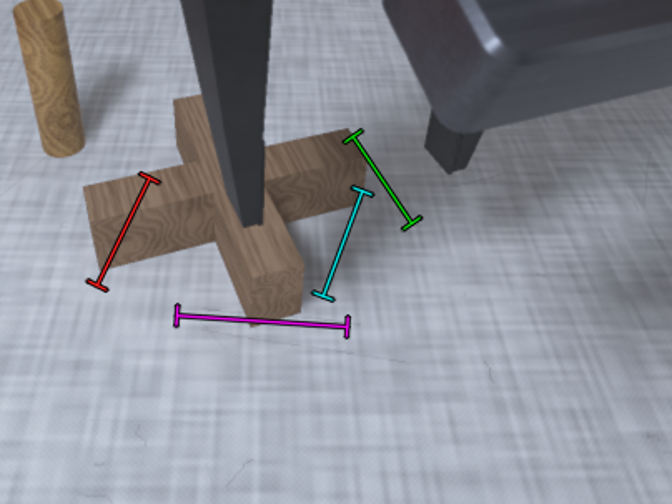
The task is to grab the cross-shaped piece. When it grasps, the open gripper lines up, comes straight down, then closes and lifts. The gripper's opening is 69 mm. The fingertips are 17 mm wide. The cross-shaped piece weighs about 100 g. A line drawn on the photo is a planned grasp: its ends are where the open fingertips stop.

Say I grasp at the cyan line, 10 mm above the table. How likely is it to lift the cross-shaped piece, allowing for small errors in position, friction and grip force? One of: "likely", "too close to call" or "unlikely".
unlikely
